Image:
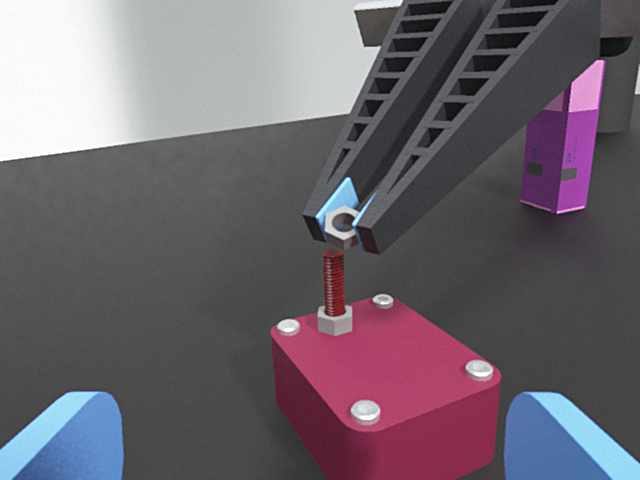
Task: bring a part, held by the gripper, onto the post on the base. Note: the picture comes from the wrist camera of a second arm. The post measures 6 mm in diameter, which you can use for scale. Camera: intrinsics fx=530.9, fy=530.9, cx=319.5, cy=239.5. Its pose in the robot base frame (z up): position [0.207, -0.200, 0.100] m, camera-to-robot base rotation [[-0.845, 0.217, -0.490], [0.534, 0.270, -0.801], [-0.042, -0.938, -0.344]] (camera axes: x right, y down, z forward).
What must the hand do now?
Swing the part's back end 34° away from the camera, pivoting on its leading end. Shift the part 0.33 cm left and 0.24 cm away from the camera. Then slide it straight on.
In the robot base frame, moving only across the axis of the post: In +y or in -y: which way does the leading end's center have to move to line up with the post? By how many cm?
-y, 0.39 cm
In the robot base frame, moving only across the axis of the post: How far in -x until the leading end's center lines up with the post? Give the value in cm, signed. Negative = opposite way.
-0.14
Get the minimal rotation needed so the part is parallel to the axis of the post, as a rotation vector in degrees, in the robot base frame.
[27, -20, 0]
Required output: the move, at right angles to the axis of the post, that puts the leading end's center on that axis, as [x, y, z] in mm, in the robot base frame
[1.4, -3.9, 0.0]
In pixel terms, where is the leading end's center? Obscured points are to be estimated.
(344, 234)
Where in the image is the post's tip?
(332, 252)
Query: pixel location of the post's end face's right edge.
(343, 252)
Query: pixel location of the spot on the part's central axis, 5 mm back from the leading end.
(344, 222)
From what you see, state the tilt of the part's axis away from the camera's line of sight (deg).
37°
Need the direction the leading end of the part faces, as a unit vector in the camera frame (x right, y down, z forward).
[0.07, 0.59, 0.81]
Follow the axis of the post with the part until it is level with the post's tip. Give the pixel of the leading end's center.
(345, 255)
